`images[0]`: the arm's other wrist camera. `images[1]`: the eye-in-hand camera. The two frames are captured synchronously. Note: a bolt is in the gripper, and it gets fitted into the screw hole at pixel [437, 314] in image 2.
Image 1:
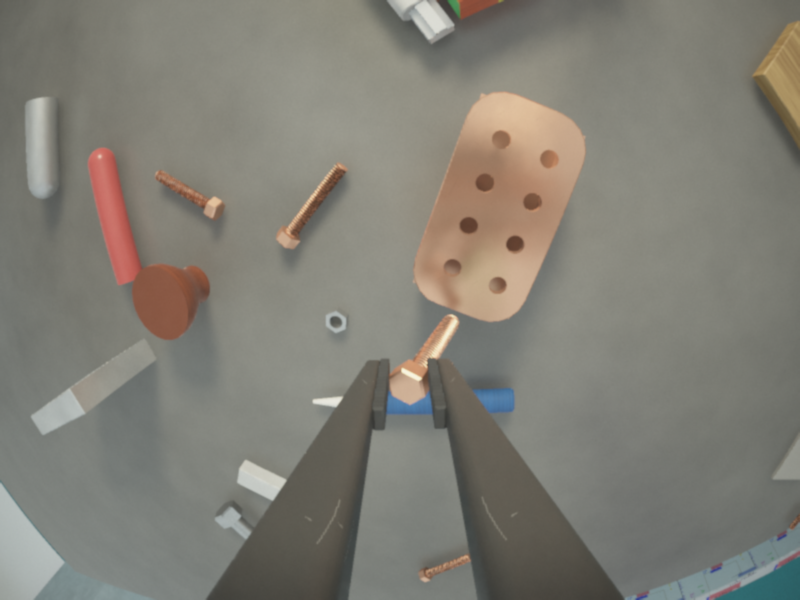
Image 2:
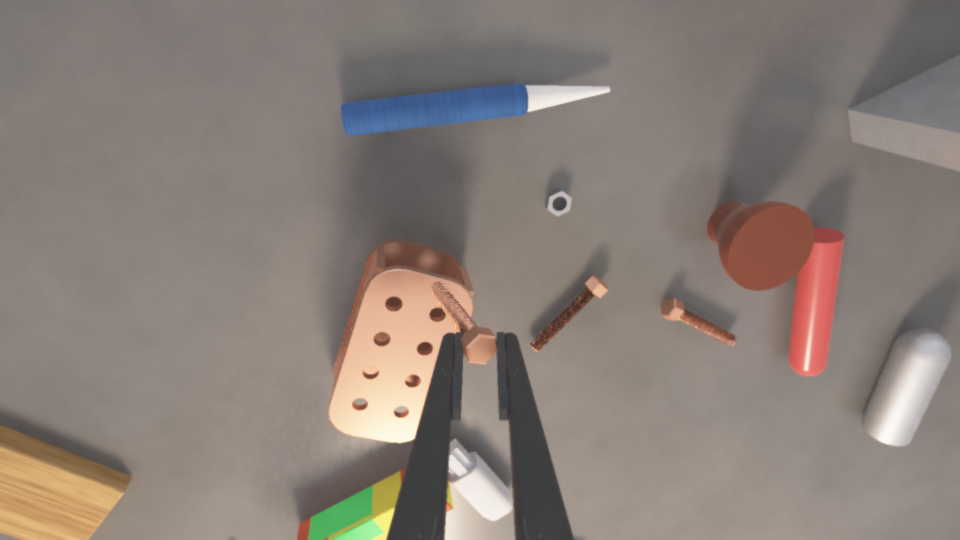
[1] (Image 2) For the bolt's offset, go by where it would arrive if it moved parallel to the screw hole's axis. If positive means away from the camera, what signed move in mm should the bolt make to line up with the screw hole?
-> +17 mm
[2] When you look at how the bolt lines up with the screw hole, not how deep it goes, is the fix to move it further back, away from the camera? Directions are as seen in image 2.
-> Yes
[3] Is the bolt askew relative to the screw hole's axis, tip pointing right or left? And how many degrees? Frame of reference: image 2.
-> Left, 12°
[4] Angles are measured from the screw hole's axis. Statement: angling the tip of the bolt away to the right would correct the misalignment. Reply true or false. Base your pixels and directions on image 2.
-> true
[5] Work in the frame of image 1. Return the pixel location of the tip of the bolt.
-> (451, 322)
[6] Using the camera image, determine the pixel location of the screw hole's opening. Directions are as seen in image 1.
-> (452, 267)
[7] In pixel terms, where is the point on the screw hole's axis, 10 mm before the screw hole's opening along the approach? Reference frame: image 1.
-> (451, 275)
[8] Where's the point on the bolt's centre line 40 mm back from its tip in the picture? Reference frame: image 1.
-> (410, 380)
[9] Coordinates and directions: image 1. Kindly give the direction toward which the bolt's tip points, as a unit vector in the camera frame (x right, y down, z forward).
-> [0.37, -0.33, 0.87]
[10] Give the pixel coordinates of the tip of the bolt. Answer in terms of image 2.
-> (438, 287)
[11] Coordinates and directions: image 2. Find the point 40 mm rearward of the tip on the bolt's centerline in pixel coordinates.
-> (478, 343)
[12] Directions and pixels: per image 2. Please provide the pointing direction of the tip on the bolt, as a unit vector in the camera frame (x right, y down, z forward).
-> [-0.36, -0.38, 0.85]
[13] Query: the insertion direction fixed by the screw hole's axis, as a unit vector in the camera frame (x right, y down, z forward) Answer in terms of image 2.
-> [-0.16, -0.42, 0.89]
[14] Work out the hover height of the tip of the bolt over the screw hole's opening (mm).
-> 10 mm
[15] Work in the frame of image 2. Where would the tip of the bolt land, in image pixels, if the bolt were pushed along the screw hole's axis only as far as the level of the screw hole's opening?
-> (435, 275)
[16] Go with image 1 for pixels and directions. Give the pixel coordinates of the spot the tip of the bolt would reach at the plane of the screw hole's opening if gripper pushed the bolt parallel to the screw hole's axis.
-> (452, 311)
